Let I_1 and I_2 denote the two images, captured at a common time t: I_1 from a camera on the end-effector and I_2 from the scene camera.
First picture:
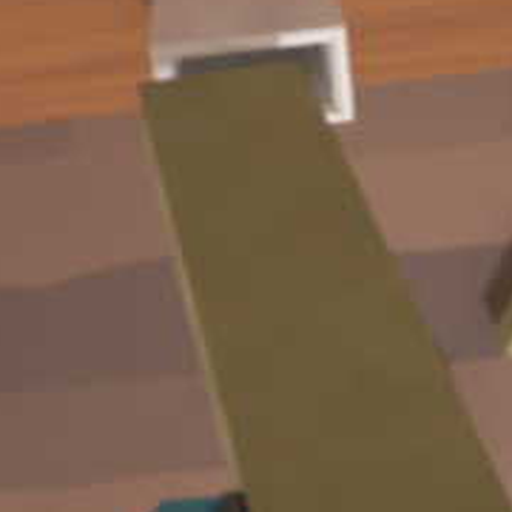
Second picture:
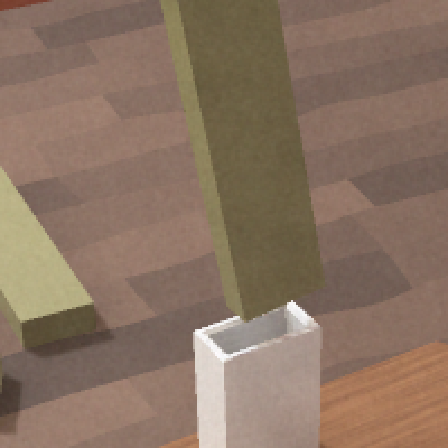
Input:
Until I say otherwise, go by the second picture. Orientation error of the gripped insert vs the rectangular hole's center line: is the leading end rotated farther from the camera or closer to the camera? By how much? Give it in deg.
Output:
Closer, 1°

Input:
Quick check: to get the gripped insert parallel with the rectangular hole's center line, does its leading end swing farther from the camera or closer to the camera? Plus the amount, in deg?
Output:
Farther, 1°

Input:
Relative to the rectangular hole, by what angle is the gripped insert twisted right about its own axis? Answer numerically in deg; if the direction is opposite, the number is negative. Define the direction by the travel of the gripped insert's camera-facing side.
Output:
-2

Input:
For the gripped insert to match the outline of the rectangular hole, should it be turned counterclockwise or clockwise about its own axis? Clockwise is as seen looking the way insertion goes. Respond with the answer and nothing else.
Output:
Counterclockwise

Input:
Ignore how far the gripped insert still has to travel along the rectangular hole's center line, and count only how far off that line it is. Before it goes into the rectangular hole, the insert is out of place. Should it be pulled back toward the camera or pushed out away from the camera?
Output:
Pulled back
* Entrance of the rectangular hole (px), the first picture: (254, 84)
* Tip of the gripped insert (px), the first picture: (221, 103)
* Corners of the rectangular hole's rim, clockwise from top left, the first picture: (170, 61), (329, 43), (335, 107), (180, 125)
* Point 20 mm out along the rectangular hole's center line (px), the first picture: (261, 140)
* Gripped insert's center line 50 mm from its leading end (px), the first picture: (294, 302)
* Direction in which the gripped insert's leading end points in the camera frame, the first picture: [-0.29, -0.53, 0.80]
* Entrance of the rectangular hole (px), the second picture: (257, 328)
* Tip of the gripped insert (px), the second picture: (276, 295)
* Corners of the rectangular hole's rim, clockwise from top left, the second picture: (207, 332), (286, 304), (307, 323), (227, 352)
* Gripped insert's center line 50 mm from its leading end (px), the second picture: (240, 109)
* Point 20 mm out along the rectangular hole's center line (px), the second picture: (256, 258)
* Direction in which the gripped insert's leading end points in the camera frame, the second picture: [0.17, 0.77, 0.61]
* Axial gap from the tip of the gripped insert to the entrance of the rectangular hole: 8 mm
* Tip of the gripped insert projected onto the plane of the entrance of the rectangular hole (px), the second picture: (276, 324)
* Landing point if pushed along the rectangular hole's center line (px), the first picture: (220, 80)
